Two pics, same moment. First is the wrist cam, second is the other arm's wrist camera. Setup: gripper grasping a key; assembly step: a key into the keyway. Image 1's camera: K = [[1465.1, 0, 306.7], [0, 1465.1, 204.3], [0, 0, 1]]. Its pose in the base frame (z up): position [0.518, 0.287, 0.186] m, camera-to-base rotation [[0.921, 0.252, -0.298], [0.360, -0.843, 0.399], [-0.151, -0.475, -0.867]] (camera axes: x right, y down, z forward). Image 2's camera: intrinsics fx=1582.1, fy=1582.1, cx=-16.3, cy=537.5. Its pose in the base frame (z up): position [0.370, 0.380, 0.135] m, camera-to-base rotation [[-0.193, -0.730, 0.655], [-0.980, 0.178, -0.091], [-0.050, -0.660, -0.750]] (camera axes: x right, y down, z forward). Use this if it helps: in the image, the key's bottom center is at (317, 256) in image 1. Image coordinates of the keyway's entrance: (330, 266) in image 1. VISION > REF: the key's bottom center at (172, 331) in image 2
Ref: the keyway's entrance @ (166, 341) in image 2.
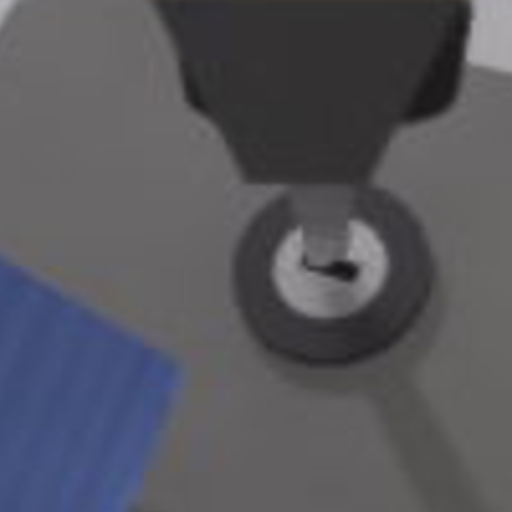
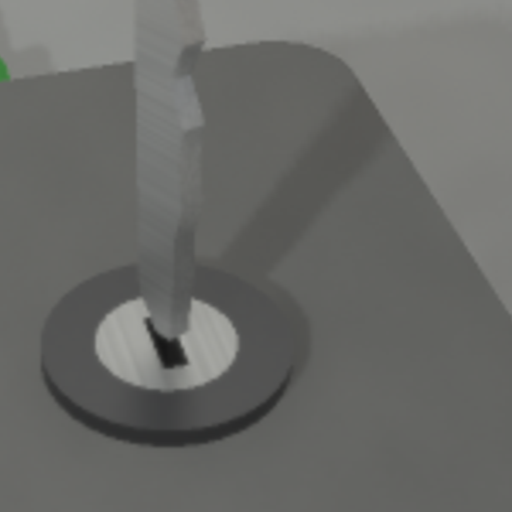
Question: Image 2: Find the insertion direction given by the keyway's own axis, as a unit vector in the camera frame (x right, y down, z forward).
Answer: [0.05, 0.66, 0.75]
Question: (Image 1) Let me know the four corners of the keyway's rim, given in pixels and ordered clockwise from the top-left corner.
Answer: (305, 248), (363, 265), (355, 284), (297, 267)
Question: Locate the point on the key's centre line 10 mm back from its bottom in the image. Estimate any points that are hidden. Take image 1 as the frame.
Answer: (318, 219)
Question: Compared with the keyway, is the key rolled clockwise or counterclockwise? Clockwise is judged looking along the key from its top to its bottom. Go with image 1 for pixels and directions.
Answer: counterclockwise
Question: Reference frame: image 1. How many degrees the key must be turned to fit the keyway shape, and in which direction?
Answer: 21° clockwise
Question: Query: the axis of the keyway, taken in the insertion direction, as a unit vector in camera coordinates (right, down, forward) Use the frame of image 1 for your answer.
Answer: [0.15, 0.47, 0.87]
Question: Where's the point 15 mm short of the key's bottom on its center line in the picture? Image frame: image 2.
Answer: (171, 175)
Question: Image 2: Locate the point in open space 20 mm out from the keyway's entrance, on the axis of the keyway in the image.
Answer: (175, 154)
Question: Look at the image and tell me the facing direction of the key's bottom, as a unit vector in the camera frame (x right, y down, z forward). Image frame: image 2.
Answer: [0.08, 0.77, 0.63]
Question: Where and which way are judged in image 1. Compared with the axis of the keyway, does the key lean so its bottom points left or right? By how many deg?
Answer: left, 7 deg
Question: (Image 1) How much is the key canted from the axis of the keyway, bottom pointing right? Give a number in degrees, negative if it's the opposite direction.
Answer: -7
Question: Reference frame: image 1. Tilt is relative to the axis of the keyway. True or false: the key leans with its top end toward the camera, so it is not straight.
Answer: True
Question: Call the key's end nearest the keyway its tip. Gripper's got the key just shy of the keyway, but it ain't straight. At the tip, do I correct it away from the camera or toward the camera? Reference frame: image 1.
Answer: Toward
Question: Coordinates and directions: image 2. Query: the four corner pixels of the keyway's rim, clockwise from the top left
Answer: (142, 319), (168, 314), (190, 365), (163, 369)
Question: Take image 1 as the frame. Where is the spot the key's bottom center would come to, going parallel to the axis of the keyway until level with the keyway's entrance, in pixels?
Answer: (320, 265)
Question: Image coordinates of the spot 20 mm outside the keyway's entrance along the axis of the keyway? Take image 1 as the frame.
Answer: (303, 179)
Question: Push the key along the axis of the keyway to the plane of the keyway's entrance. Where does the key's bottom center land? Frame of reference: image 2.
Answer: (171, 349)
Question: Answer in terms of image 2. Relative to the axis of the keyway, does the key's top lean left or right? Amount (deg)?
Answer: left, 3 deg
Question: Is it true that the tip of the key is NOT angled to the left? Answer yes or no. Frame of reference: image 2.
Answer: yes
